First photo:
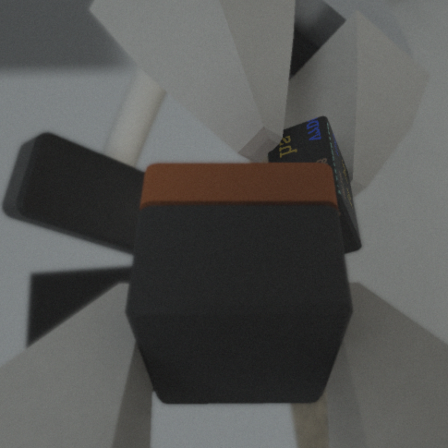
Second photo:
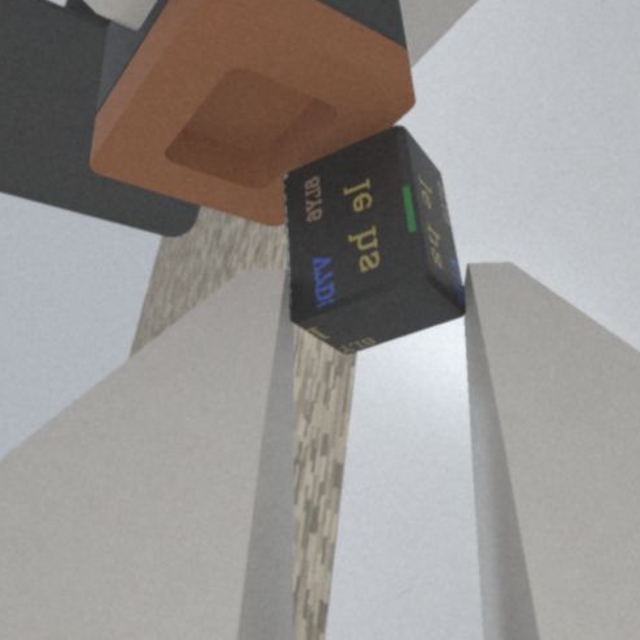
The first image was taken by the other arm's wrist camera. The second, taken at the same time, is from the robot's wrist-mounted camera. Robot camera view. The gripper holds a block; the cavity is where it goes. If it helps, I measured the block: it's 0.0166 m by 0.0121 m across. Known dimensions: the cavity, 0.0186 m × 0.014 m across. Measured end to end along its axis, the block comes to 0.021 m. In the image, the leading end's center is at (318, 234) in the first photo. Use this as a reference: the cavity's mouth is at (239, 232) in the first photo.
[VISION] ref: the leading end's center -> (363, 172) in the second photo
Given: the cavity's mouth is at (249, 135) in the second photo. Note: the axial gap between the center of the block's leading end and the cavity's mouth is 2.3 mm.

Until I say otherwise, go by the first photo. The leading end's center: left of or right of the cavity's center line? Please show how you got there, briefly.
Leading end at (318, 234), cavity at (239, 232)
Gap along the axis ≈ 2.3 mm
Pushed straight in, it lands at (320, 244)
Its miss has a component of 79.9 px right
Scale that way ≈ 5.91 px/mm
Offset = 79.9 / 5.91 = 13.5 mm
Answer: right
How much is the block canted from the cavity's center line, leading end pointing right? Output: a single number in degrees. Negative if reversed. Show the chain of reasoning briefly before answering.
Leading end at (318, 234)
20 mm back along its center line: (308, 156)
If it were straight, that would be at (309, 154)
The difference has a component of 0.7 px left
At about 5.09 px/mm, that's 0.7 / 5.09 = 0.1 mm
Its rear end leans asin(0.1 / 20) = 0° that way
Answer: 0
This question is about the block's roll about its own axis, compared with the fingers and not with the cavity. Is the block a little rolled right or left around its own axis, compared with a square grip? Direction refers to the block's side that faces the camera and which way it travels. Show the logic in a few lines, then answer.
Across its leading end, its midline runs from (289, 242) to (349, 225)
Square in the fingers, that would run from (297, 249) to (341, 217)
So it's rolled about 27° right
Answer: right
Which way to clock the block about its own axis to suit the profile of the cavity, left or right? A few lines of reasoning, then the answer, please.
Across its leading end, its midline runs from (289, 242) to (349, 225)
Matched to the cavity, that would run from (287, 234) to (349, 233)
So it's rolled about 24° left
Answer: right
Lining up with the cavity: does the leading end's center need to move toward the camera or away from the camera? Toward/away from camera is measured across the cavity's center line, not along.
toward
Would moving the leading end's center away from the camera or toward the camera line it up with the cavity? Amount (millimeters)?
toward, 4.7 mm
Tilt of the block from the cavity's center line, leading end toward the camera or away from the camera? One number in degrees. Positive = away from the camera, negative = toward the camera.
-1
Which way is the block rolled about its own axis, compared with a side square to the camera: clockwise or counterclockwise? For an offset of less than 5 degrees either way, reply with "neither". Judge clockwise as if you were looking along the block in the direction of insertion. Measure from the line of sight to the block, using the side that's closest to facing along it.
clockwise
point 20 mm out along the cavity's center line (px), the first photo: (239, 149)
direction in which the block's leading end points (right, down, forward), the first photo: [0.02, 0.81, -0.59]
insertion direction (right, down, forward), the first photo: [0.01, 0.82, -0.57]
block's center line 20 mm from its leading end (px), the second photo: (380, 315)
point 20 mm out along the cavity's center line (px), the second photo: (251, 284)
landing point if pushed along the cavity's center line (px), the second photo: (361, 158)
